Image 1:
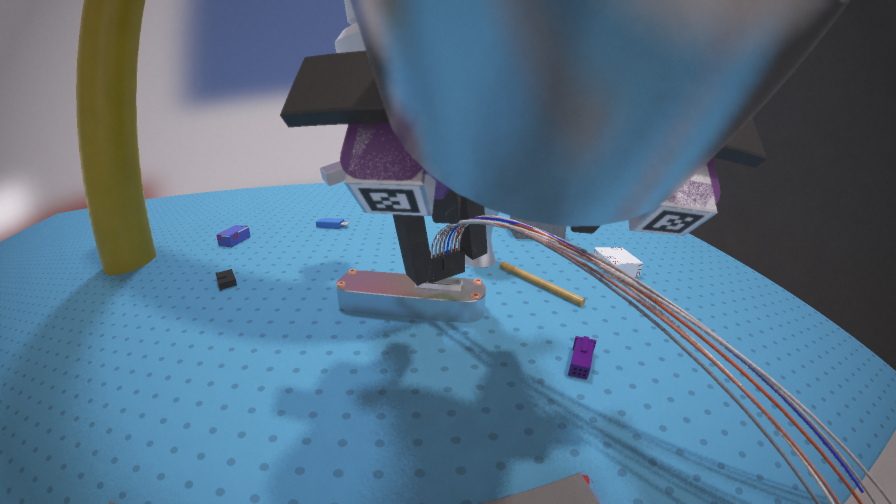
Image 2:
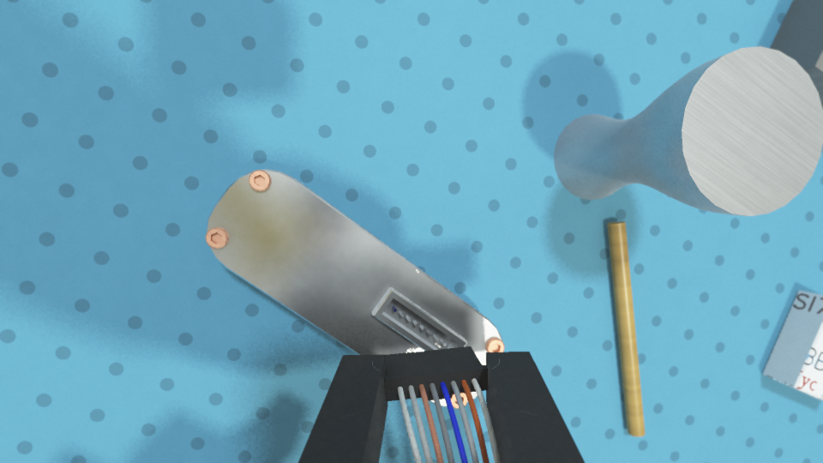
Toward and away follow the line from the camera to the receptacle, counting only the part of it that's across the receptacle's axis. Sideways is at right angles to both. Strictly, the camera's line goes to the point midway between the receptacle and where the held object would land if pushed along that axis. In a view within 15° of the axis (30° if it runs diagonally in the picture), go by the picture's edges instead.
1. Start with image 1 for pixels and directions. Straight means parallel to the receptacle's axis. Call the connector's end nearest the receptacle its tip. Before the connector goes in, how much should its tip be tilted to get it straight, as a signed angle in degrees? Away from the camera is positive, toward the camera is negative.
-5°
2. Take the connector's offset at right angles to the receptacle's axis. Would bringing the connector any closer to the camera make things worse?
Yes
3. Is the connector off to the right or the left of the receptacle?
It's off to the right.
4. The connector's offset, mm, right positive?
3.7 mm
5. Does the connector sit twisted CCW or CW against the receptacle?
It sits twisted 40° CCW.
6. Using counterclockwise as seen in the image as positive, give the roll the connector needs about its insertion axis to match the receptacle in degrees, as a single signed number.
-40
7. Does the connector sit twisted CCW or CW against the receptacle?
It sits twisted 40° CCW.
